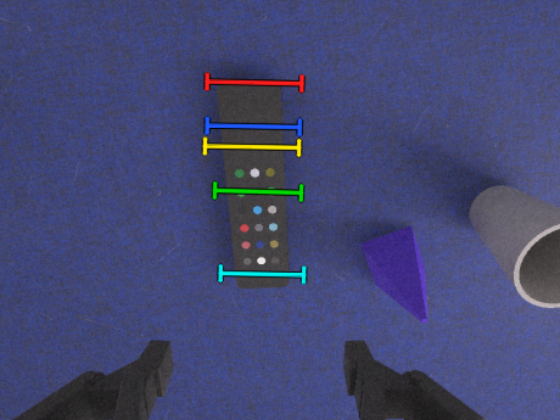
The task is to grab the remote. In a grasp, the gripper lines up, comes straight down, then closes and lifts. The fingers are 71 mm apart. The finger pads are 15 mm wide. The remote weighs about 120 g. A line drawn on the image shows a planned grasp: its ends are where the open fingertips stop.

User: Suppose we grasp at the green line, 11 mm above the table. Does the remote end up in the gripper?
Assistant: Yes.
